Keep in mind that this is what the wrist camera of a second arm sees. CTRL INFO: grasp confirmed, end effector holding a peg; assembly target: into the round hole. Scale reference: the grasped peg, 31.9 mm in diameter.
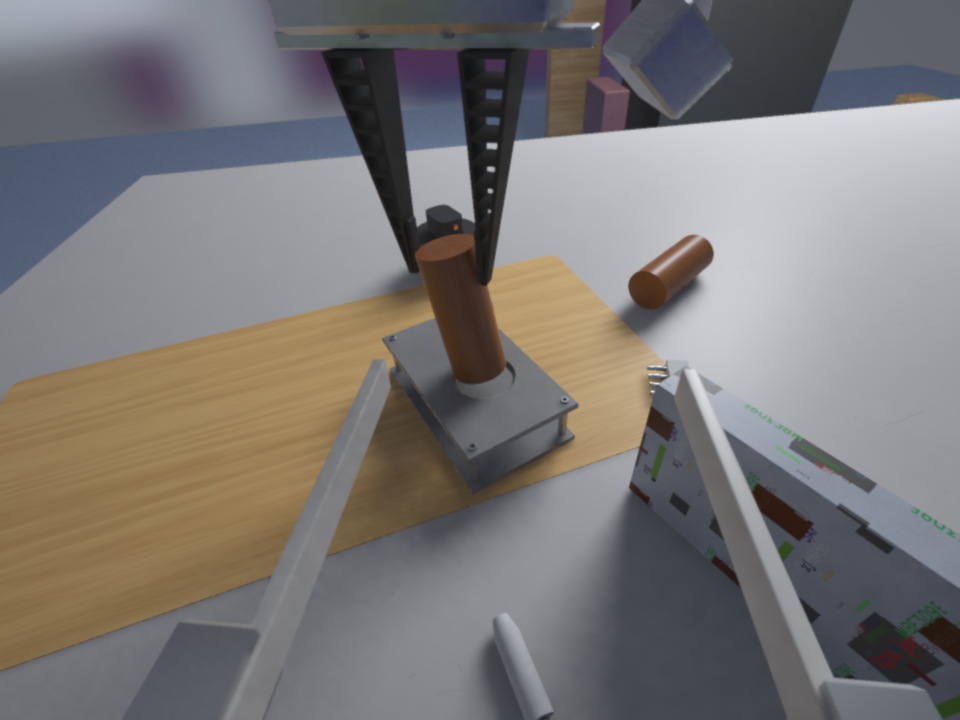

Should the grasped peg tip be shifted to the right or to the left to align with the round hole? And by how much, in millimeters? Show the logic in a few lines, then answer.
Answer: Lower end at [479, 367], round hole at [483, 375]
Gap along the axis ≈ 3.9 mm
Pushed straight in, it lands at [480, 372]
Its miss has a component of 3.5 px to the left
Scale that way ≈ 1.69 px/mm
Offset = 3.5 / 1.69 = 2.1 mm
Answer: Right, 2.1 mm
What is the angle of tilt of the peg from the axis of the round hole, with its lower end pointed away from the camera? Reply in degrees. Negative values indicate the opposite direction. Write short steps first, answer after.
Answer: If it were straight, the peg would be seen about 48° from end-on
It's seen about 56° from end-on
Its upper end leans 56 - 48 = 8° further from the camera, so its lower end points nearer to the camera
Answer: -8
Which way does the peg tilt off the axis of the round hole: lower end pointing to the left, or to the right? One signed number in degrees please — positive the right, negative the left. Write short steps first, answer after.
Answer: Lower end at [479, 367]
50 mm back along its center line: [458, 292]
If it were straight, that would be at [474, 296]
The difference has a component of 15.7 px to the left
At about 1.91 px/mm, that's 15.7 / 1.91 = 8.2 mm
Its upper end leans asin(8.2 / 50) = 9° that way, so its lower end points to the right
Answer: 9
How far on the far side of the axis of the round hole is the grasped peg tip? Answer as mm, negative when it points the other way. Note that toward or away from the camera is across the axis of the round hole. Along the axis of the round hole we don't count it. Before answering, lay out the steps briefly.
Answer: Lower end at [479, 367], round hole at [483, 375]
Gap along the axis ≈ 3.9 mm
Pushed straight in, it lands at [480, 372]
Its miss has a component of 3.9 px further from the camera
Scale that way ≈ 1.16 px/mm
Offset = 3.9 / 1.16 = 3.4 mm
Answer: 3.4
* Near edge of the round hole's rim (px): [485, 396]
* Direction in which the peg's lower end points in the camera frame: [0.23, 0.80, 0.55]
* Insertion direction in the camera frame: [0.06, 0.75, 0.66]
